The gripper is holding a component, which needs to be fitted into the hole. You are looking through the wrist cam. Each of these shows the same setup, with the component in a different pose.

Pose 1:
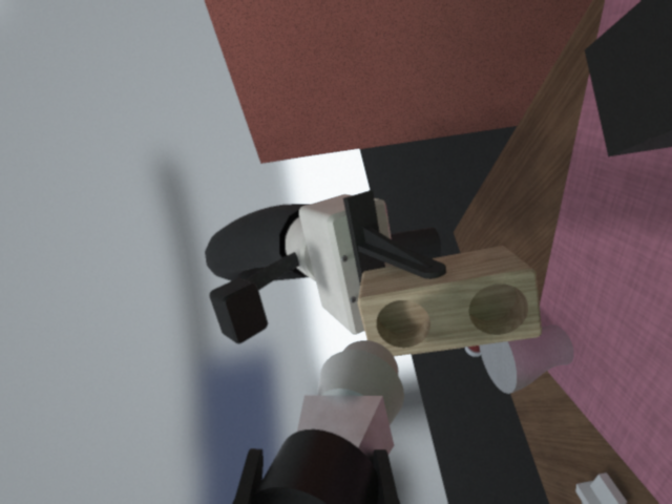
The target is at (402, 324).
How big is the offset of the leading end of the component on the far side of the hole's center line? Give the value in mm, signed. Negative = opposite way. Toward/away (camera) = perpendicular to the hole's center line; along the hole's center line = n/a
3.5

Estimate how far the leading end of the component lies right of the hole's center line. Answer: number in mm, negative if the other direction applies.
-16.8

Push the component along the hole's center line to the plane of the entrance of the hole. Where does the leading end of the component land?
(371, 329)

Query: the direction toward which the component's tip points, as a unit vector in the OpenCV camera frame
[0.31, -0.28, 0.91]

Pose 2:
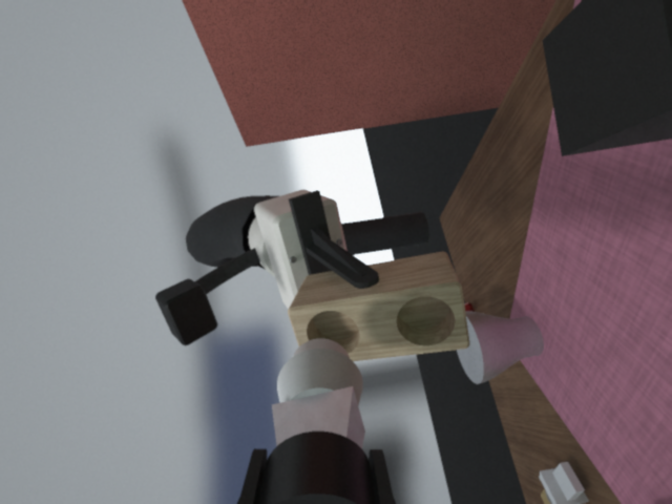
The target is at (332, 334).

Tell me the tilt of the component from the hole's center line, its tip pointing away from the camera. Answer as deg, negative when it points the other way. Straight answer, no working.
6

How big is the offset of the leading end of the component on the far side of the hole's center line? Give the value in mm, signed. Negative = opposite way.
-0.5

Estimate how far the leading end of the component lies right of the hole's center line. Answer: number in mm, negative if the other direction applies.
-1.9

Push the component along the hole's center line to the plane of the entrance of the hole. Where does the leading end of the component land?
(329, 332)

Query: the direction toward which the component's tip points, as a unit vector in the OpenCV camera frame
[-0.03, -0.28, 0.96]

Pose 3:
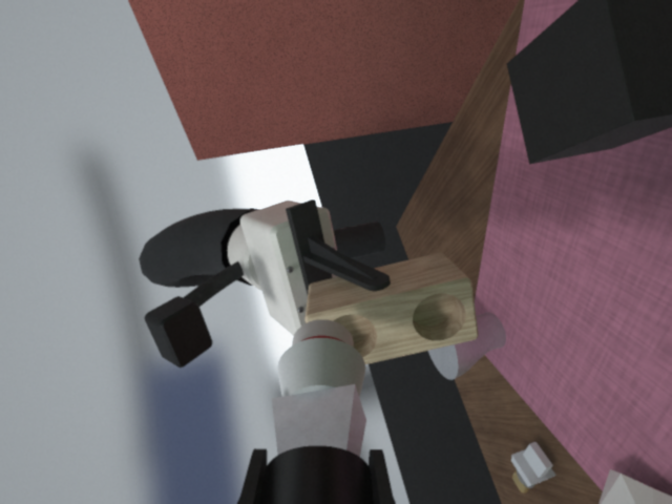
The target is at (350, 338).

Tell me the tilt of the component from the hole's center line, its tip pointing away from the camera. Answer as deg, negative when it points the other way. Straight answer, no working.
-12

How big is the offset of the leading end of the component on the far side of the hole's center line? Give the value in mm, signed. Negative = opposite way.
-16.4

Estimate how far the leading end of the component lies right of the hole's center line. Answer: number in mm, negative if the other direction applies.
-13.9

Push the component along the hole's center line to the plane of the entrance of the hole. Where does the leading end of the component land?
(323, 312)

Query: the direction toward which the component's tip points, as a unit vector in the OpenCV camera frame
[-0.01, -0.50, 0.86]

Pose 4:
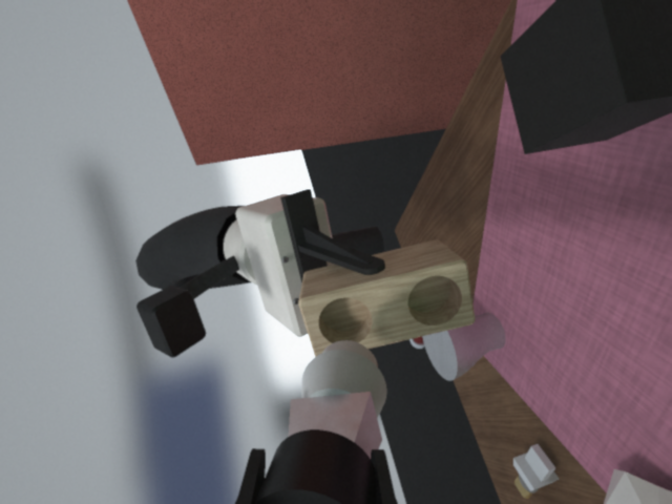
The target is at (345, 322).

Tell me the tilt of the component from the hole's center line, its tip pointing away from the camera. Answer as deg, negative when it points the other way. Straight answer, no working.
2

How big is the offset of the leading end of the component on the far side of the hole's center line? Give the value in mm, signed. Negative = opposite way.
7.7

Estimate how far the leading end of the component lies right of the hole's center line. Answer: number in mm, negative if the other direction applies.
-0.7

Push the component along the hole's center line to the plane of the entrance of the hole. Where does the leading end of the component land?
(345, 335)

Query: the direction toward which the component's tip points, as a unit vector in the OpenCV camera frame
[0.17, -0.27, 0.95]

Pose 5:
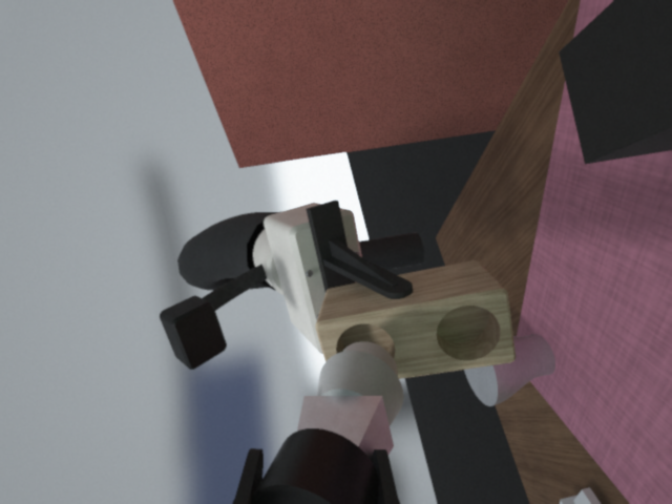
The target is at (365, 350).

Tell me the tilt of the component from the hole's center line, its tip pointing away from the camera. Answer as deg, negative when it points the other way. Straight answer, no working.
0

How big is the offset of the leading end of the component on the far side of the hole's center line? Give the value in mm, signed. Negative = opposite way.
2.1

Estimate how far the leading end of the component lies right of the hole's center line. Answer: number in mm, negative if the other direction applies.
1.5

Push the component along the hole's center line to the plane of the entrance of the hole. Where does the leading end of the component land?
(368, 354)

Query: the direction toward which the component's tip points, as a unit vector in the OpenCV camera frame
[0.31, -0.26, 0.91]

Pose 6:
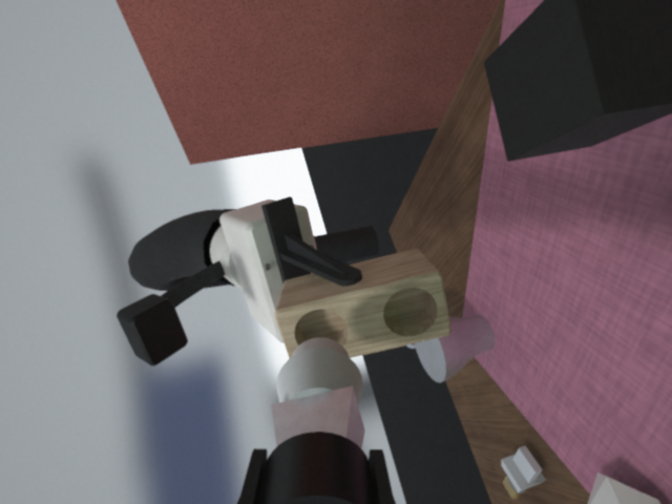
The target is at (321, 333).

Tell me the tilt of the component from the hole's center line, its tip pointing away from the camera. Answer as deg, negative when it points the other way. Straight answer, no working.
0

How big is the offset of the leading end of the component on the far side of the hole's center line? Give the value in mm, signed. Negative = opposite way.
0.1

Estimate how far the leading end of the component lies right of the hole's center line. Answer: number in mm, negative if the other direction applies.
-0.1

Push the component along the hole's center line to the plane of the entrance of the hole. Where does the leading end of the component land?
(321, 333)

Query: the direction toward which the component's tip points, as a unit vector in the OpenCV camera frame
[-0.03, -0.30, 0.95]

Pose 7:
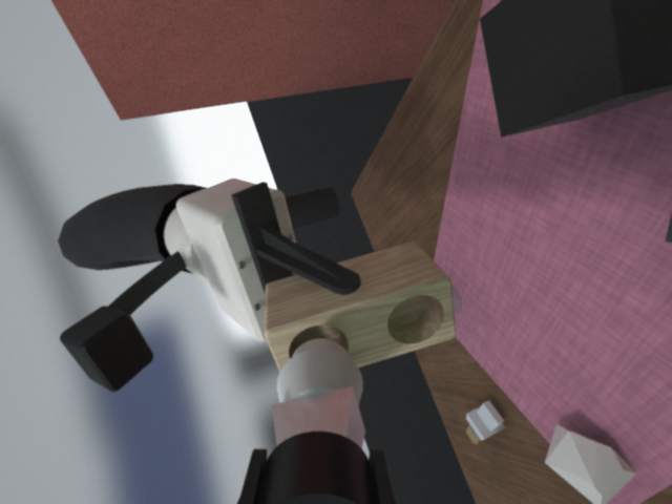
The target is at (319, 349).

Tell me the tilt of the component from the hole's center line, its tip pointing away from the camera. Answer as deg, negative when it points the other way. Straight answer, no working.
10

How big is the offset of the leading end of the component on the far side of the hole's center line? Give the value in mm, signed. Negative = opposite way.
3.5

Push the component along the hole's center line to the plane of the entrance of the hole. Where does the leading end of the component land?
(319, 355)

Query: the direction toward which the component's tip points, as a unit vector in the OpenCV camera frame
[-0.03, -0.28, 0.96]

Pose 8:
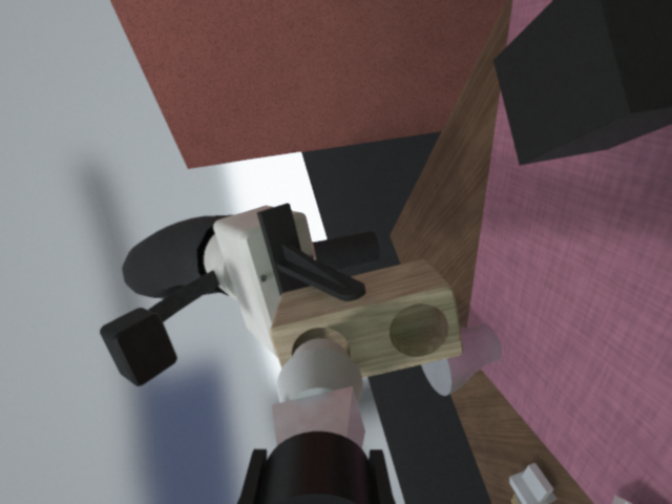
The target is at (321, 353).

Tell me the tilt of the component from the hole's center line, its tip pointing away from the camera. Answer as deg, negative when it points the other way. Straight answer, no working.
0

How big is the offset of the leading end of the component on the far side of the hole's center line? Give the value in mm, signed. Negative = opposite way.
0.0

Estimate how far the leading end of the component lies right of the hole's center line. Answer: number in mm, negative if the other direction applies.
0.0

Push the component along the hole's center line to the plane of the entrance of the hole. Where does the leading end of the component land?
(321, 353)

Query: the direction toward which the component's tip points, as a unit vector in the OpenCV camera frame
[-0.03, -0.28, 0.96]
